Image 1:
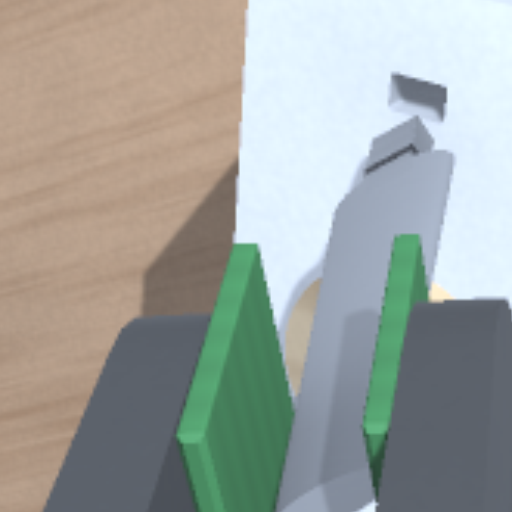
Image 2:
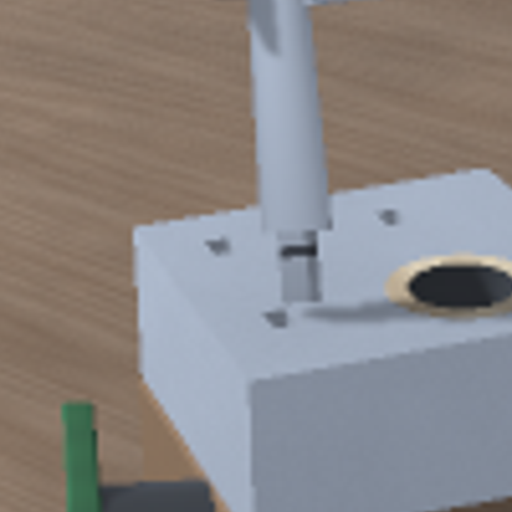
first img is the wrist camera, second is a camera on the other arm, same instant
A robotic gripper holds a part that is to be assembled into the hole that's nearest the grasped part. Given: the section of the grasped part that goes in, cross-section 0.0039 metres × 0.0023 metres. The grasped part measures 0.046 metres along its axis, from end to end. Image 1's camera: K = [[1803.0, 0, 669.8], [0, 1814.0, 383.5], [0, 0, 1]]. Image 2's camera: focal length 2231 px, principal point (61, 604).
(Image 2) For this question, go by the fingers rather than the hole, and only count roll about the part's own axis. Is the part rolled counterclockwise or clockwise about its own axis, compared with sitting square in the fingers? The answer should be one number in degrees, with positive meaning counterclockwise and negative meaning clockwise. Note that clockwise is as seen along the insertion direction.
26

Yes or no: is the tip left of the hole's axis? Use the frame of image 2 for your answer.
no

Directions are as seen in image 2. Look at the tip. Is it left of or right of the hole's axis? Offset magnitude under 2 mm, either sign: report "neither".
right

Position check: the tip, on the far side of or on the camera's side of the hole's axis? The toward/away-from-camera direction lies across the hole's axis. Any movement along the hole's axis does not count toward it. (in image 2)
far side

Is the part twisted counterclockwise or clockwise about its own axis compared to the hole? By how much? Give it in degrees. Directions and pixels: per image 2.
counterclockwise, 38 degrees

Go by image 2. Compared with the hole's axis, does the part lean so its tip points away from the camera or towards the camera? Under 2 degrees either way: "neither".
towards

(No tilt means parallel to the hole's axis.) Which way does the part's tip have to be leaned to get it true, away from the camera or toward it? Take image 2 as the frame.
Away
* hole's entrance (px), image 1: (417, 98)
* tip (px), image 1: (403, 139)
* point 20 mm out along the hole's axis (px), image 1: (289, 183)
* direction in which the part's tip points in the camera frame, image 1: [-0.05, -0.52, 0.85]
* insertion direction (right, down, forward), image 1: [0.28, -0.41, 0.87]
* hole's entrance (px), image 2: (280, 318)
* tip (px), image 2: (302, 301)
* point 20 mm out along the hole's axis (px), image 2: (276, 155)
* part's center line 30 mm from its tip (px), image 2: (280, 36)
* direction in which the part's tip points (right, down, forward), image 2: [0.10, 0.97, 0.21]
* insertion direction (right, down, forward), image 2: [0.07, 0.84, 0.53]
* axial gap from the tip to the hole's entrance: 1.7 mm
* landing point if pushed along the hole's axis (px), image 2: (302, 314)
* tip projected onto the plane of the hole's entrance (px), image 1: (412, 132)
